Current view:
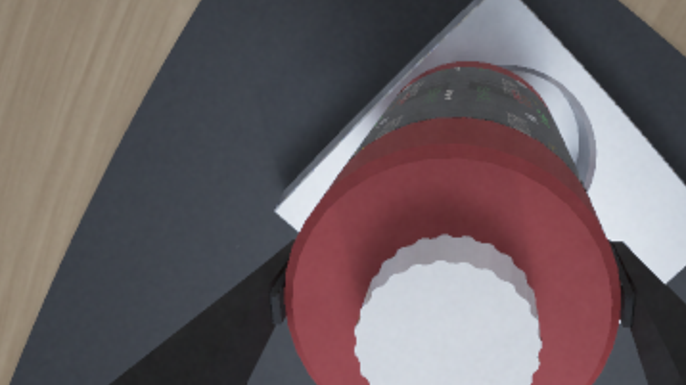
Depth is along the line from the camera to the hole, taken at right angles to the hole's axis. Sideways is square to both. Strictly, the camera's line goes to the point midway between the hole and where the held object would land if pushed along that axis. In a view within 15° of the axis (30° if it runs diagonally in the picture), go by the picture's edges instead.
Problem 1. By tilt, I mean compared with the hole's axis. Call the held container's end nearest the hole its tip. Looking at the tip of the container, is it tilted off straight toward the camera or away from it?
Away
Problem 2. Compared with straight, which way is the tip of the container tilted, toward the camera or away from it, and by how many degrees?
Away from the camera, 3°
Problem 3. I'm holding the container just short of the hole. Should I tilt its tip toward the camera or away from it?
Toward the camera.
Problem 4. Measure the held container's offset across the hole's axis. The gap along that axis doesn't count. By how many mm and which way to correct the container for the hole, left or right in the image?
10 mm right
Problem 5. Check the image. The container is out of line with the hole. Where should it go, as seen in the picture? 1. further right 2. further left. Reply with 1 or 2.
1
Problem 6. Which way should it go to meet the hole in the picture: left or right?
Right
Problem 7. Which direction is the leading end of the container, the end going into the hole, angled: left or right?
right
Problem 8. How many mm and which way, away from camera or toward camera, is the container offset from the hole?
9 mm toward the camera.
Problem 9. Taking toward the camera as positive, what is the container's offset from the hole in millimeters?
9 mm
